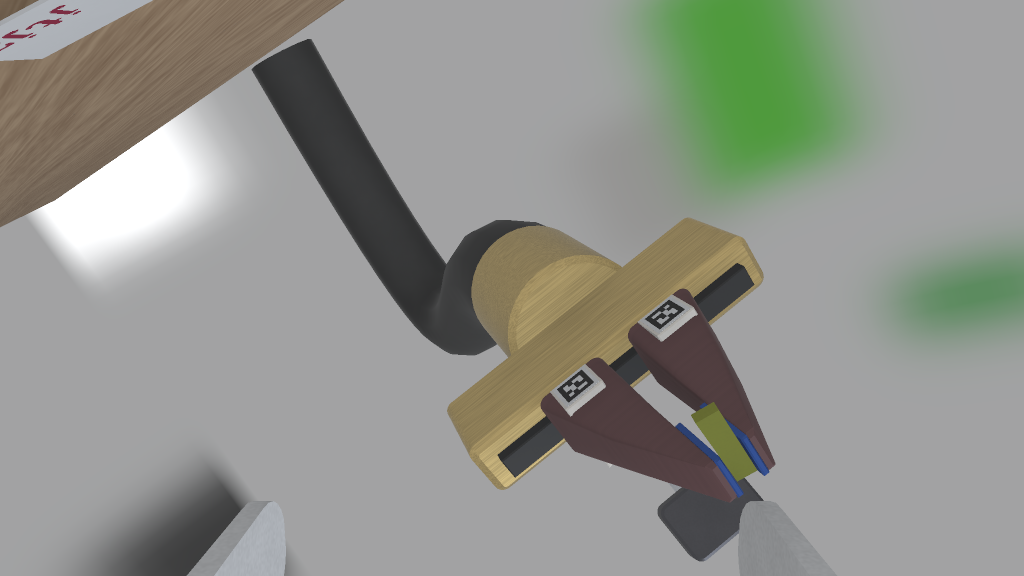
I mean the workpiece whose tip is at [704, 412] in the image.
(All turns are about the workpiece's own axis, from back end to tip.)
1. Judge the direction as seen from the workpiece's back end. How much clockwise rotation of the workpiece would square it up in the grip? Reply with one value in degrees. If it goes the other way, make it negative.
13

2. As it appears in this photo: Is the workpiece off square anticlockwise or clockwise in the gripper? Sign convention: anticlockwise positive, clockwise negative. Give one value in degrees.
-13

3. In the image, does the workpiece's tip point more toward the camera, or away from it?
toward
